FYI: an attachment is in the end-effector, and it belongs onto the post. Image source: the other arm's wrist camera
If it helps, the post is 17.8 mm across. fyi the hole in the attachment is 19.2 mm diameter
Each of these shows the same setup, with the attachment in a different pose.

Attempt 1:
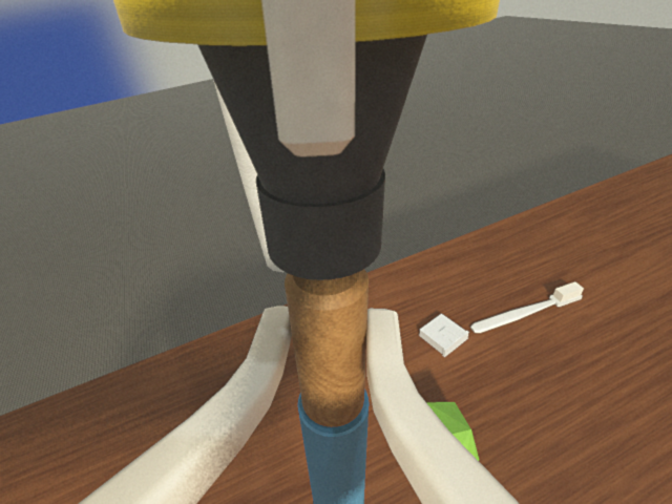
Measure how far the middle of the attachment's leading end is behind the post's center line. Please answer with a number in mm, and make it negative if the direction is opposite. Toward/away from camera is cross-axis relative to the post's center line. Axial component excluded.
0
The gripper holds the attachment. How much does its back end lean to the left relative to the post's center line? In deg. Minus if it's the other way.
0
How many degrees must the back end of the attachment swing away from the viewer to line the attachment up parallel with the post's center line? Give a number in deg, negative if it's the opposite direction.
0
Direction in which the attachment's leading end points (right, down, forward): [0.03, 0.79, 0.62]

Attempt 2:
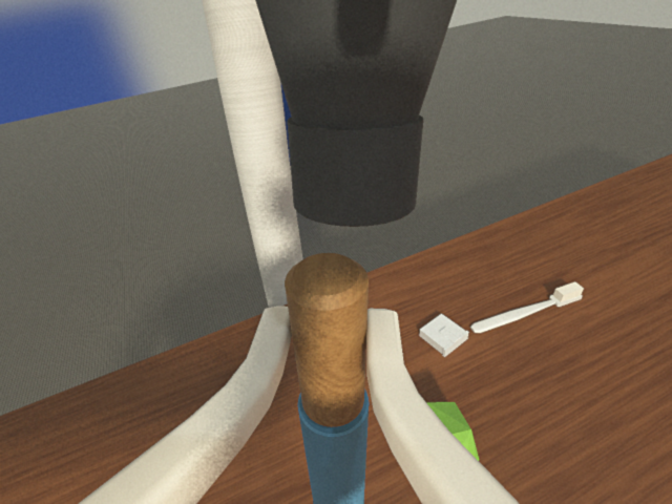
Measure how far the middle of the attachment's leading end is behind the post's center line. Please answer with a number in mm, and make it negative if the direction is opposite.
1
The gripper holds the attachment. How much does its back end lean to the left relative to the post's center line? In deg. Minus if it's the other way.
-1
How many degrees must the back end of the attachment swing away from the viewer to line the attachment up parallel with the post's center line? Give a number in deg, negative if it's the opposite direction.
-9
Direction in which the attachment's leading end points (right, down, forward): [0.02, 0.88, 0.48]

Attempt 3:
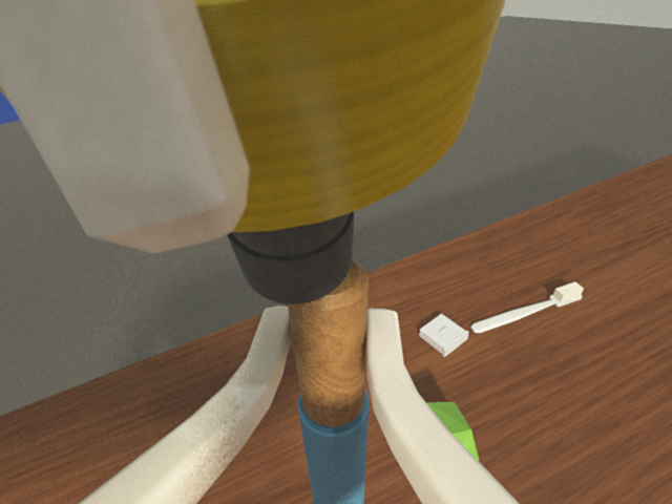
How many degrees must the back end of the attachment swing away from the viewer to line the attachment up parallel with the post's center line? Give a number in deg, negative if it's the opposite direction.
18
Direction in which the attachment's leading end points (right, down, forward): [0.02, 0.55, 0.83]

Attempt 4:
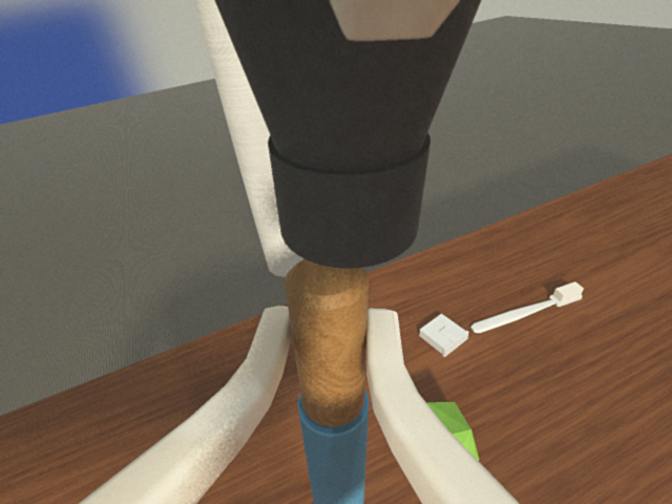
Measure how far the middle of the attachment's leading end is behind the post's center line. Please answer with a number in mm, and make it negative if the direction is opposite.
-8
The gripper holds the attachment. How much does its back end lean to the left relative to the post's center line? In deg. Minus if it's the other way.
0
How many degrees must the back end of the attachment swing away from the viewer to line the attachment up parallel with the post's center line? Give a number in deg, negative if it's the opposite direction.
2
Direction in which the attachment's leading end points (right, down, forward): [0.03, 0.76, 0.65]
